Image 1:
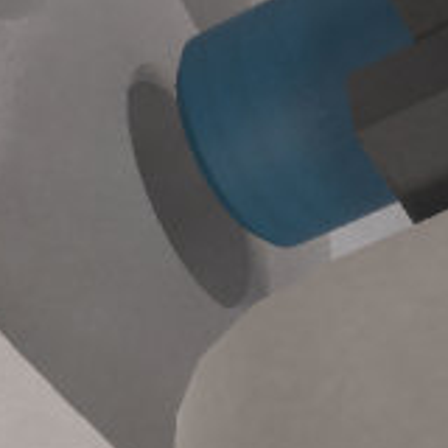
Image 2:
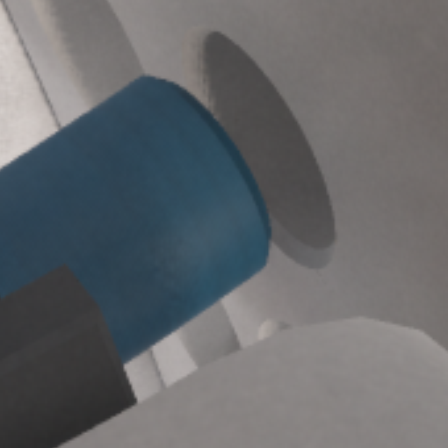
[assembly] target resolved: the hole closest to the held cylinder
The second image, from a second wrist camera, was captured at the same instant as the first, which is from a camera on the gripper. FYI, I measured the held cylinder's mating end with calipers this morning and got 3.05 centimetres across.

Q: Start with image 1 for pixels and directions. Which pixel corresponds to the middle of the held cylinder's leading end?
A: [233, 146]
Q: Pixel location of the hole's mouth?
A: [202, 187]
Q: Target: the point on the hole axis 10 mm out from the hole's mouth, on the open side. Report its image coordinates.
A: [272, 158]
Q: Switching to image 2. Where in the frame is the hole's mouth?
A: [255, 149]
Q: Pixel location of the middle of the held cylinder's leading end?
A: [211, 165]
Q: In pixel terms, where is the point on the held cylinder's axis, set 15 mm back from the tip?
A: [120, 228]
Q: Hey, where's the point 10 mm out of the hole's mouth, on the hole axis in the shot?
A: [192, 187]
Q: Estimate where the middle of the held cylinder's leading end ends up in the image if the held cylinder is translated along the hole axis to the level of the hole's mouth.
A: [241, 146]
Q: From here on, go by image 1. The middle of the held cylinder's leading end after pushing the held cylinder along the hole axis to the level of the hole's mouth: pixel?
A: [199, 161]
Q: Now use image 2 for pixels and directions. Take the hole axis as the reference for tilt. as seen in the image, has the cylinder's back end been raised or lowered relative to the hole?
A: it's been lowered.
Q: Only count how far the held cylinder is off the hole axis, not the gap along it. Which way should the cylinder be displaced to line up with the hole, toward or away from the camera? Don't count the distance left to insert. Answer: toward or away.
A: toward
